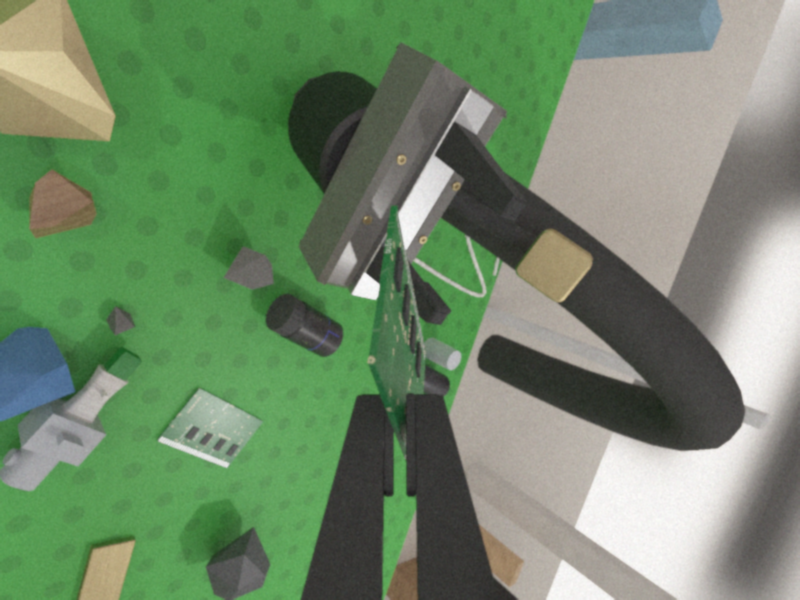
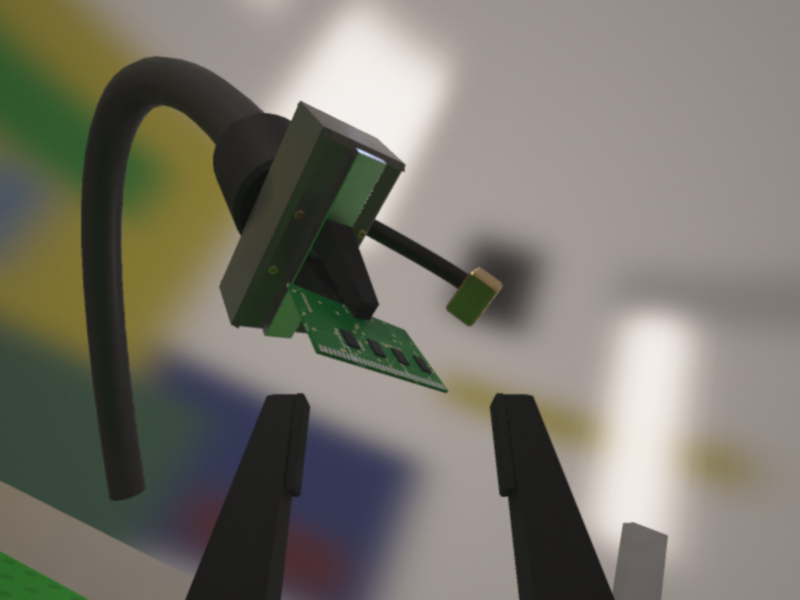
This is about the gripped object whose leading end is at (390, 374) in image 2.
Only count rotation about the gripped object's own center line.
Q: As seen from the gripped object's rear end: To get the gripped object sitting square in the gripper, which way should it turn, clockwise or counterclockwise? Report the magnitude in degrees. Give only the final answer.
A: clockwise, 8°
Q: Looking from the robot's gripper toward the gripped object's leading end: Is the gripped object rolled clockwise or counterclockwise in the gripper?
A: counterclockwise
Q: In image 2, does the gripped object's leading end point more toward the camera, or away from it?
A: toward
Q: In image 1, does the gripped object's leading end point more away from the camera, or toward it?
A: away
